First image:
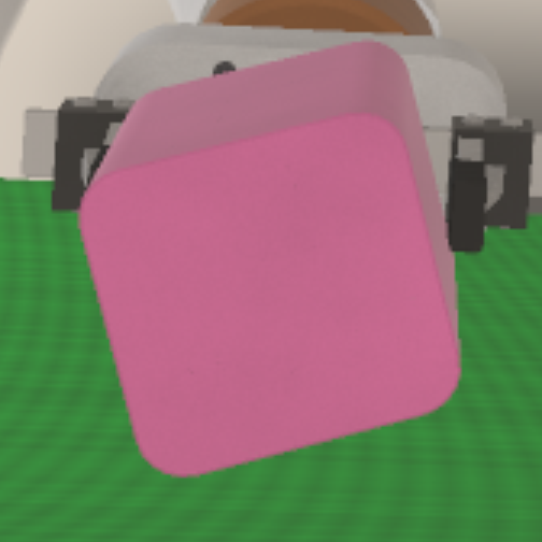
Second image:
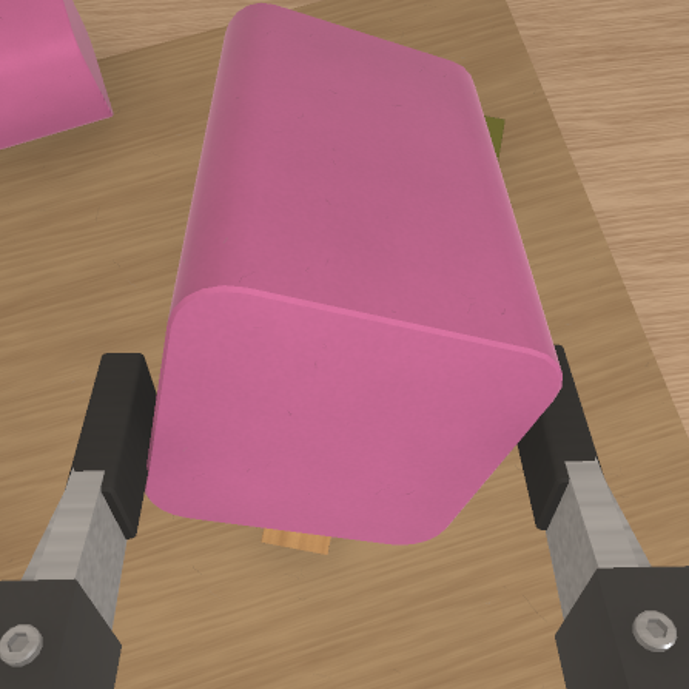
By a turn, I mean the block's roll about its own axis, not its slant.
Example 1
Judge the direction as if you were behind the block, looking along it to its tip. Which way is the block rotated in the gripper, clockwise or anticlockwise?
Clockwise

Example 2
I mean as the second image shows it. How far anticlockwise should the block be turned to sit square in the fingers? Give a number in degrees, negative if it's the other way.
+17.2

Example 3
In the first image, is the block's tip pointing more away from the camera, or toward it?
Toward

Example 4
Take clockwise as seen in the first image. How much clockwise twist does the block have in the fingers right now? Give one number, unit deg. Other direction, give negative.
-17.2

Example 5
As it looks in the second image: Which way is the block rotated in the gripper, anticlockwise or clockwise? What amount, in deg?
Clockwise, 17.2°
